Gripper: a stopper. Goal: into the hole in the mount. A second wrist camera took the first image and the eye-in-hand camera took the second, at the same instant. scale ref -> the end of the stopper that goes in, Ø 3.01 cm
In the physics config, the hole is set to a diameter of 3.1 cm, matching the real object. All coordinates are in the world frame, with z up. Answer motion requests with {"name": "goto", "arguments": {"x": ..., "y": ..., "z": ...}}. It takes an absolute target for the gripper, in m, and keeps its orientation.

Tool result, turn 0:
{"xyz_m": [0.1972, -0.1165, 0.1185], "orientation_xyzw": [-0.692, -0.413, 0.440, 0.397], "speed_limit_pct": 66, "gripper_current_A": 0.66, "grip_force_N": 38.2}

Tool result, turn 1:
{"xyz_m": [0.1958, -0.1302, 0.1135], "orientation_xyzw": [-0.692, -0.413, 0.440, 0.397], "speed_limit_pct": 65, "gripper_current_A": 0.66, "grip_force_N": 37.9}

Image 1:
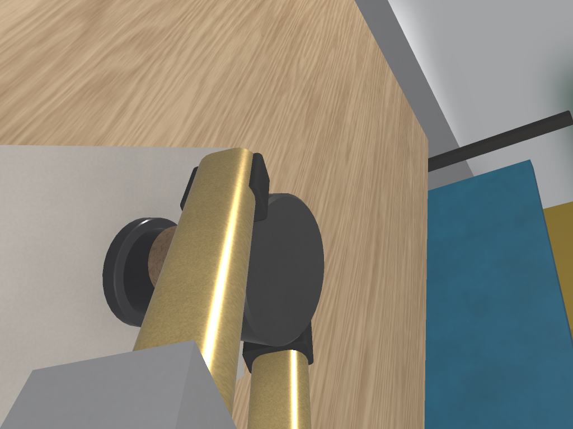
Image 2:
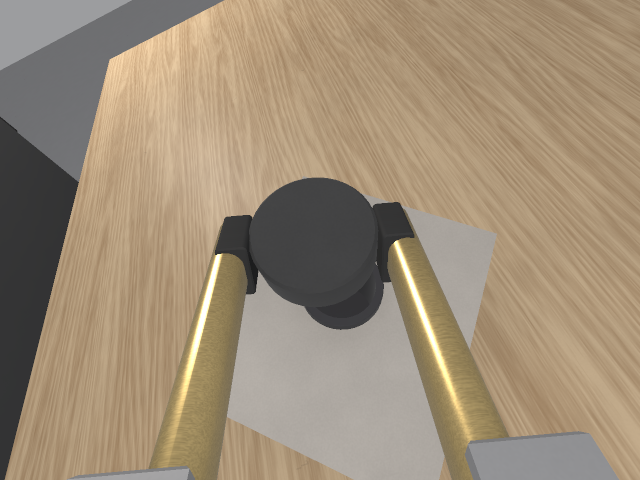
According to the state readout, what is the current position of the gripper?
[0.1958, -0.1302, 0.1135]
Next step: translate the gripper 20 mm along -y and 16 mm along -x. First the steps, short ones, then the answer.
Now at [0.1958, -0.1302, 0.1135]
Move by [-0.0160, -0.0200, 0.0000]
x: 0.1958 - 0.0160 = 0.1798
y: -0.1302 - 0.0200 = -0.1502
z: 0.1135 + 0.0000 = 0.1135
Answer: {"name": "goto", "arguments": {"x": 0.1798, "y": -0.1502, "z": 0.1135}}
